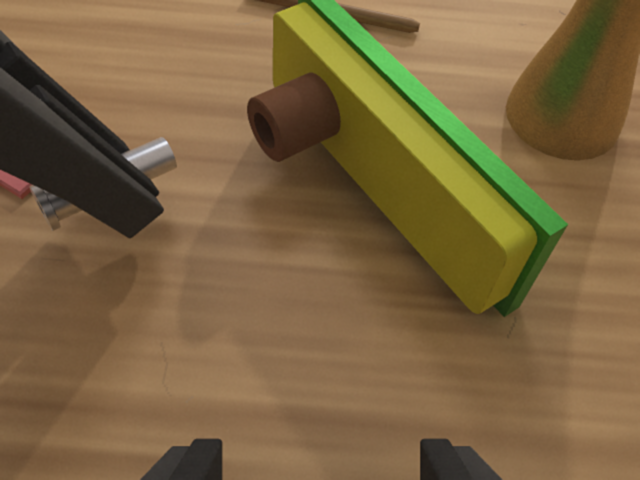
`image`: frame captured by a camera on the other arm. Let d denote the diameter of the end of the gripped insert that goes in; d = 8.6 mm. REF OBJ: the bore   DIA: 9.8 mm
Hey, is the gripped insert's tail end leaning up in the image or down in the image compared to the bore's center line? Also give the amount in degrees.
0 degrees
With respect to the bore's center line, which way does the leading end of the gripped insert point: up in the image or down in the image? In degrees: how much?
0 degrees
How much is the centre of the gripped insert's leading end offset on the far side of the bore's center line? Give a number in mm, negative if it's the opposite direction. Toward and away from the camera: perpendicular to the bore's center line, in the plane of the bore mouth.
8.0
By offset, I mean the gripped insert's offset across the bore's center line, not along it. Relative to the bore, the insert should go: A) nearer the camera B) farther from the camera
A
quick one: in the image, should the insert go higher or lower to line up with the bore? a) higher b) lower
b
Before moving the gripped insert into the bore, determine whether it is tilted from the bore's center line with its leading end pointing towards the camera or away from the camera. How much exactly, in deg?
0 degrees
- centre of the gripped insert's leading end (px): (168, 152)
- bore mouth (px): (264, 130)
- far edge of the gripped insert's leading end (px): (165, 154)
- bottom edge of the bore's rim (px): (272, 148)
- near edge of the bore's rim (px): (270, 128)
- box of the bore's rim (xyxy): [253, 112, 274, 148]
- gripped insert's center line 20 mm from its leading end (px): (93, 185)
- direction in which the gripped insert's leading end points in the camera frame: [0.82, -0.44, 0.36]
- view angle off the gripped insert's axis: 77 degrees
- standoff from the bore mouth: 22.6 mm
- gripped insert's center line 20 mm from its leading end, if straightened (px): (93, 186)
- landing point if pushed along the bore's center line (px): (246, 118)
